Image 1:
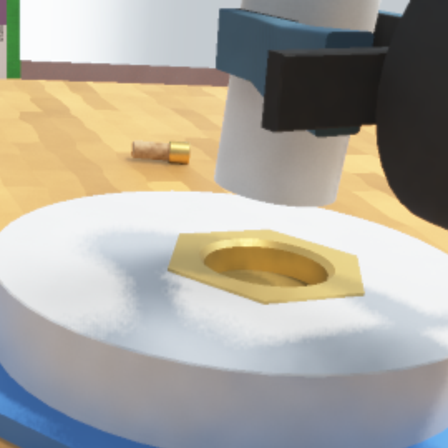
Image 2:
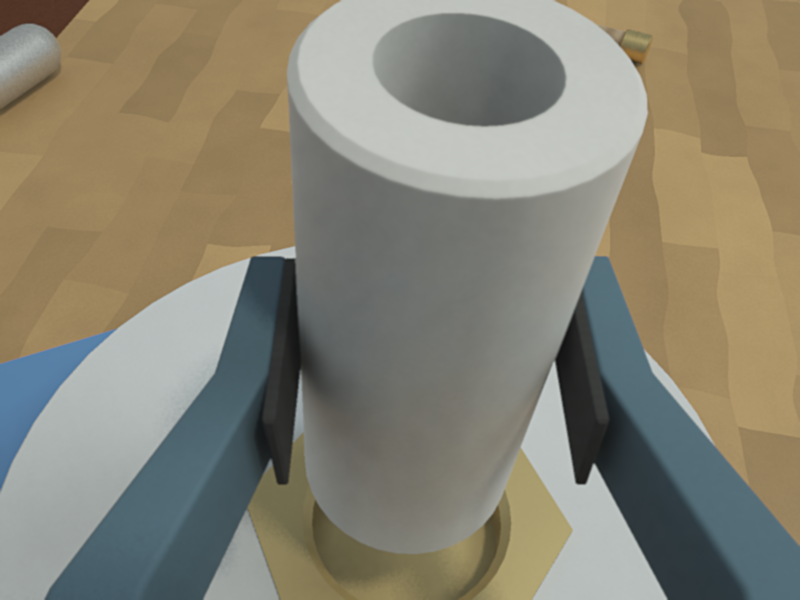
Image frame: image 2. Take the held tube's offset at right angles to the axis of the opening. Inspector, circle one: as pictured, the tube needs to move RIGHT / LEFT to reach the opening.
Right

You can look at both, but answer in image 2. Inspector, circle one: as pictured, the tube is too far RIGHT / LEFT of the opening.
Left

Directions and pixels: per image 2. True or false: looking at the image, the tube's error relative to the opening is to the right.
False

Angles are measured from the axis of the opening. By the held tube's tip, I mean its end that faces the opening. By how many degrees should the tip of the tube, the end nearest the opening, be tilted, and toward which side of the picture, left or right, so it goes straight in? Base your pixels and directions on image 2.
2° to the right
